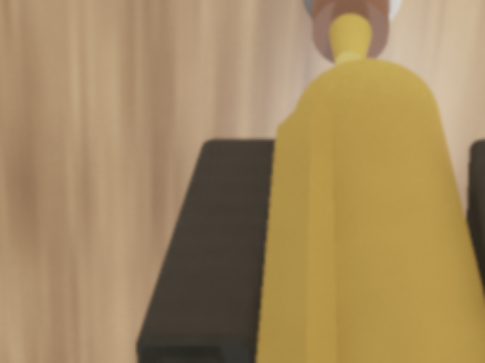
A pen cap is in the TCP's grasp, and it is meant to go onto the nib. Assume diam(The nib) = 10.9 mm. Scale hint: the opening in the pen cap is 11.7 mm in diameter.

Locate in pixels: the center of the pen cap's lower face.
[366, 122]

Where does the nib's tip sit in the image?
[349, 63]

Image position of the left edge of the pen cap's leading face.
[292, 123]

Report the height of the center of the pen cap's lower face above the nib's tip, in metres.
0.015 m

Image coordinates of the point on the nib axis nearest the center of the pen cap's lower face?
[346, 135]

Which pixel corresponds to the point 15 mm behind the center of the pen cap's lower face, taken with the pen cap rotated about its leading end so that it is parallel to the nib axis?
[366, 223]

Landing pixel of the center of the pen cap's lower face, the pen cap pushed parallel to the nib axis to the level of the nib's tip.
[366, 51]

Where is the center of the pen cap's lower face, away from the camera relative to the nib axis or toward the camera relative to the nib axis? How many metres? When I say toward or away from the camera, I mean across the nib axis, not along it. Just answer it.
Toward, 0.002 m

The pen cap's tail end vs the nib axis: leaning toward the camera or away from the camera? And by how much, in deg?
0°
